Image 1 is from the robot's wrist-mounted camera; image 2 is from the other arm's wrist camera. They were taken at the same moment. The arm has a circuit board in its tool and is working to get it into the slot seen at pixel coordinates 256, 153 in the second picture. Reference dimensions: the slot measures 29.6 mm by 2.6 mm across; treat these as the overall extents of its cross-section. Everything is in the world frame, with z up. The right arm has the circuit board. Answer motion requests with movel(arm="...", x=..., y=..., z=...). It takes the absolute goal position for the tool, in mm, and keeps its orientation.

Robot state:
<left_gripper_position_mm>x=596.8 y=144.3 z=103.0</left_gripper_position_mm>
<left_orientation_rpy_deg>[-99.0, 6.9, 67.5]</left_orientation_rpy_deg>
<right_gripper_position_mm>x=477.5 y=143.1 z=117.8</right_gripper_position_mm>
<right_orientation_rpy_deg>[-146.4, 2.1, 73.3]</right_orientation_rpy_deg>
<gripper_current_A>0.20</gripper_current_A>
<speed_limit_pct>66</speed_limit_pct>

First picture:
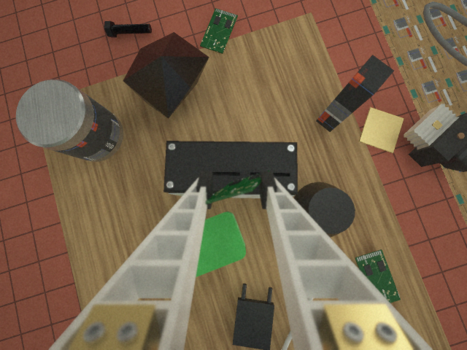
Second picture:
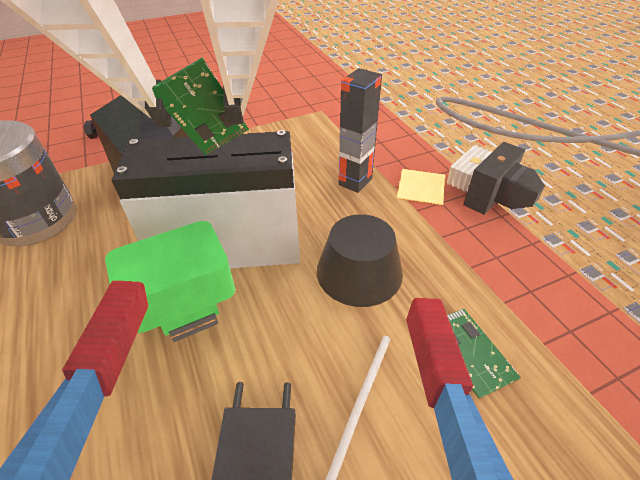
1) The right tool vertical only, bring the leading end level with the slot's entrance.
movel(arm="right", x=477.5, y=143.1, z=106.3)
